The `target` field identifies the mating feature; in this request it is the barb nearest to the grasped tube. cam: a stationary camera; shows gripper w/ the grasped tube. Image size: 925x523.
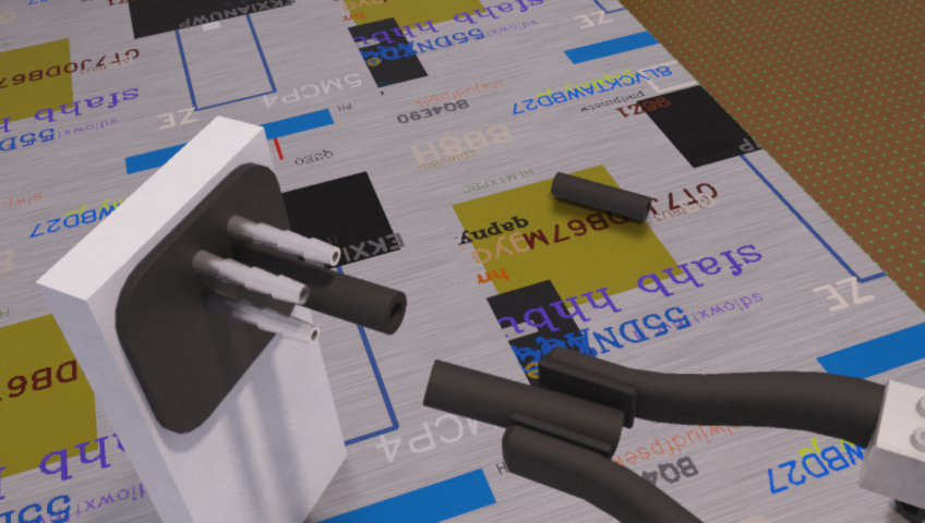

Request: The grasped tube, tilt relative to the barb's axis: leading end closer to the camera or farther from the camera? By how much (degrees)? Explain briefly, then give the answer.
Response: If it were straight, the grasped tube would be seen about 70° from end-on
It's seen about 88° from end-on
Its rear end leans 88 - 70 = 18° farther from the camera, so its leading end points closer to the camera
Answer: Closer, 18°
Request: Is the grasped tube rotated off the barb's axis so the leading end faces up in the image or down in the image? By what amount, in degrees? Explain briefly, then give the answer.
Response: Leading end at (428, 382)
30 mm back along its center line: (568, 420)
If it were straight, that would be at (563, 428)
The difference has a component of 8.7 px up in the image
At about 4.98 px/mm, that's 8.7 / 4.98 = 1.7 mm
Its rear end leans asin(1.7 / 30) = 3° that way, so its leading end points down in the image
Answer: Down, 3°
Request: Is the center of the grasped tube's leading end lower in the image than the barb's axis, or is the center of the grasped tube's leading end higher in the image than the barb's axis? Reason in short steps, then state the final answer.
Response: Leading end at (428, 382), barb at (314, 335)
Gap along the axis ≈ 28.1 mm
Pushed straight on, it lands at (315, 343)
Its miss has a component of 7.1 px down in the image
Scale that way ≈ 4.62 px/mm
Offset = 7.1 / 4.62 = 1.5 mm
Answer: Lower
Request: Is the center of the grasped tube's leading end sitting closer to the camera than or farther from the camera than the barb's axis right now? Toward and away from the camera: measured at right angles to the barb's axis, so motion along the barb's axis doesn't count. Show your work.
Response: Leading end at (428, 382), barb at (314, 335)
Gap along the axis ≈ 28.1 mm
Pushed straight on, it lands at (315, 343)
Its miss has a component of 3.3 px farther from the camera
Scale that way ≈ 2.15 px/mm
Offset = 3.3 / 2.15 = 1.5 mm
Answer: Farther
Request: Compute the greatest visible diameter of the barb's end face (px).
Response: 19 px
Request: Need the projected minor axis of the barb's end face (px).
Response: 9 px
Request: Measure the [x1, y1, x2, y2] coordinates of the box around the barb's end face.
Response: [309, 326, 319, 344]
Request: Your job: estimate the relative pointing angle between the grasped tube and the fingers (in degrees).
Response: 19°
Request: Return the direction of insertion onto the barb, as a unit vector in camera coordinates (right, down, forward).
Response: [-0.90, -0.26, 0.35]
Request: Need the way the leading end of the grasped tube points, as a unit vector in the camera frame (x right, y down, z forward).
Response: [-0.96, -0.26, 0.03]
